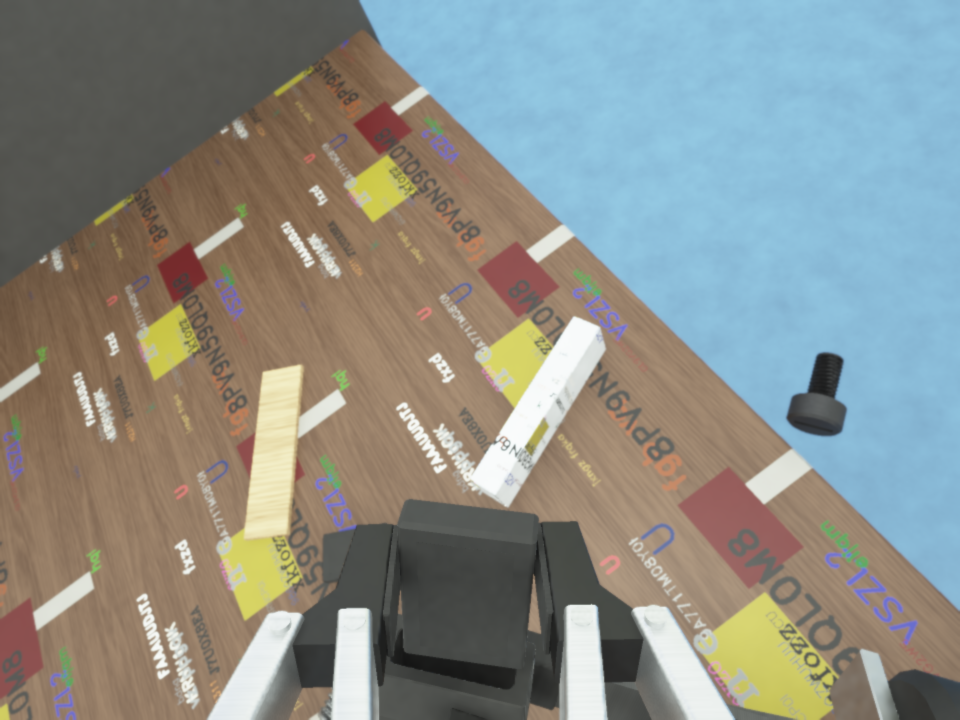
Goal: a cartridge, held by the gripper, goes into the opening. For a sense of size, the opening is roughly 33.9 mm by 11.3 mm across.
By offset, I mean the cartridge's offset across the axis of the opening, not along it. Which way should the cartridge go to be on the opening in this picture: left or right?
left

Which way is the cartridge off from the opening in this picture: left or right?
right

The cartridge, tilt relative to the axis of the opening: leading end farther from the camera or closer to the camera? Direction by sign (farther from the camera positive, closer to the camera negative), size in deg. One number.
0.8

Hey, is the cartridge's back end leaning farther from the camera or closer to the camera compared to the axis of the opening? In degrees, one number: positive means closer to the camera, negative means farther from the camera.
0.8

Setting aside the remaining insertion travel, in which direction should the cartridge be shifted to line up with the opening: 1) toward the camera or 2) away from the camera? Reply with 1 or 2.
1

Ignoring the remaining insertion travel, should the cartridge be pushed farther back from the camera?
No.

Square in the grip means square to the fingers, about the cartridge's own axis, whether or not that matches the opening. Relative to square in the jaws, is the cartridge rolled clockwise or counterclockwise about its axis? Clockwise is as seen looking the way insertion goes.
clockwise

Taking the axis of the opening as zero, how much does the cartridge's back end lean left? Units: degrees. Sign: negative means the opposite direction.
-0.3

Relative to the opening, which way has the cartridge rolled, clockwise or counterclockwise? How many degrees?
counterclockwise, 5.2 degrees

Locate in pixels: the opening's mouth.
(454, 656)

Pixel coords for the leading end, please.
(465, 647)

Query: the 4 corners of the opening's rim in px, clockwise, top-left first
(401, 626), (520, 652), (512, 690), (387, 661)

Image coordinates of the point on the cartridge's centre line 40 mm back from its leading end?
(468, 543)

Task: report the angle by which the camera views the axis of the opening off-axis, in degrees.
34.6 degrees

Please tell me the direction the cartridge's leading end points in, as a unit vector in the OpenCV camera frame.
[-0.02, 0.85, 0.52]

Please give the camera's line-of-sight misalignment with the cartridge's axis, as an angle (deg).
34.4 degrees

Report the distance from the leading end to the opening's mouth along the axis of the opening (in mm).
2.4 mm

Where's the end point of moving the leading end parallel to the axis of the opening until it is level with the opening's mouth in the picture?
(465, 653)

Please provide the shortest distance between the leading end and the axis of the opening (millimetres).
3.1 mm
